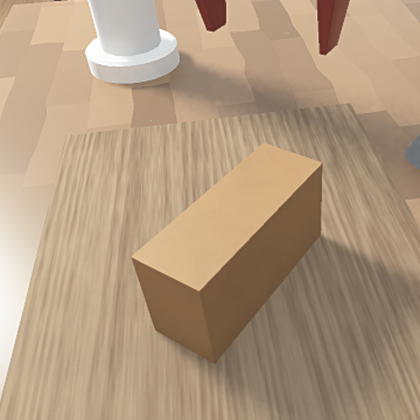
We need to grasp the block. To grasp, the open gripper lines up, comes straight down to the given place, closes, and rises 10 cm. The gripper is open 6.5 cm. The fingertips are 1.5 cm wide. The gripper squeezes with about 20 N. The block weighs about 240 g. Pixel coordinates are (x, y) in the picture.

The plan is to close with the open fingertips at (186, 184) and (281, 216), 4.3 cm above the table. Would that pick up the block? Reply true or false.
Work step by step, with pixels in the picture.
Way in: a finger hits the block at (280, 205).
Answer: false
